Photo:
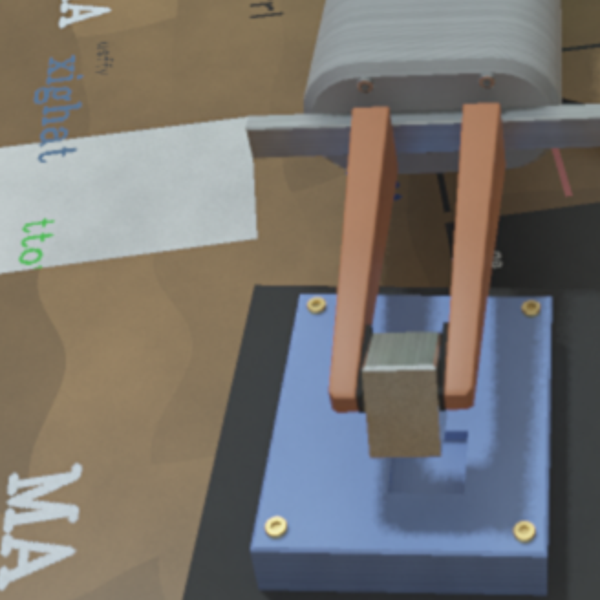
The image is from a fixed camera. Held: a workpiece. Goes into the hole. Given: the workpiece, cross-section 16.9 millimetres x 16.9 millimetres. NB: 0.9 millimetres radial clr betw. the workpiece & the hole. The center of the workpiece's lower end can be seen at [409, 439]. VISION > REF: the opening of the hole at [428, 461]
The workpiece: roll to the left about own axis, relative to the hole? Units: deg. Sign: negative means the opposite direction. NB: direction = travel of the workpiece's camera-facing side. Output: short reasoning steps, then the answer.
Across its leading end, its midline runs from [376, 440] to [441, 438]
Matched to the hole, that would run from [376, 440] to [441, 439]
So it's rolled about 1° to the right
Answer: -1
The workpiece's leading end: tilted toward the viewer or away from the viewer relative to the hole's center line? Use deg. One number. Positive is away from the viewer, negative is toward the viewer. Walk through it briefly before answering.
If it were straight, the workpiece would be seen about 37° from end-on
It's seen about 58° from end-on
Its back end leans 58 - 37 = 21° away from the viewer, so its leading end points toward the viewer
Answer: -21
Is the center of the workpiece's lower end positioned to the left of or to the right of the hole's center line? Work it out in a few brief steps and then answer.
Leading end at [409, 439], hole at [428, 461]
Gap along the axis ≈ 18.4 mm
Pushed straight in, it lands at [413, 485]
Its miss has a component of 17.3 px to the left
Scale that way ≈ 4.05 px/mm
Offset = 17.3 / 4.05 = 4.3 mm
Answer: left
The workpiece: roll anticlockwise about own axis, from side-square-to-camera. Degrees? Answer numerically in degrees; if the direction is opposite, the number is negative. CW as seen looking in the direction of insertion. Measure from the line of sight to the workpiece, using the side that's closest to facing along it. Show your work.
Across its leading end, its midline runs from [376, 440] to [441, 438]
Square to the camera, that would run from [376, 442] to [441, 436]
So it's rolled about 8° clockwise
Answer: -8
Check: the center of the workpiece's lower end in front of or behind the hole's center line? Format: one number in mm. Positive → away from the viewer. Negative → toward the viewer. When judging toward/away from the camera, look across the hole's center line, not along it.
-6.5
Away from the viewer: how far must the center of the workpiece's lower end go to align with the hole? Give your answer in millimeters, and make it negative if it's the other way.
+6.5
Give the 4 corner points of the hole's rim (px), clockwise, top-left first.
[395, 429], [468, 431], [463, 494], [387, 493]
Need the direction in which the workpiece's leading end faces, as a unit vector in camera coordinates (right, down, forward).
[0.04, 0.95, 0.30]
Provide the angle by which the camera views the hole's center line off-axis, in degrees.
36°
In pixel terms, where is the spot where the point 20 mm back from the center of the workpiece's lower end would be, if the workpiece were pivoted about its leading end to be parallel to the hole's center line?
[404, 386]
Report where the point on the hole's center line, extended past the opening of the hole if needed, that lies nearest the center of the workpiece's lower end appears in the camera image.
[424, 415]
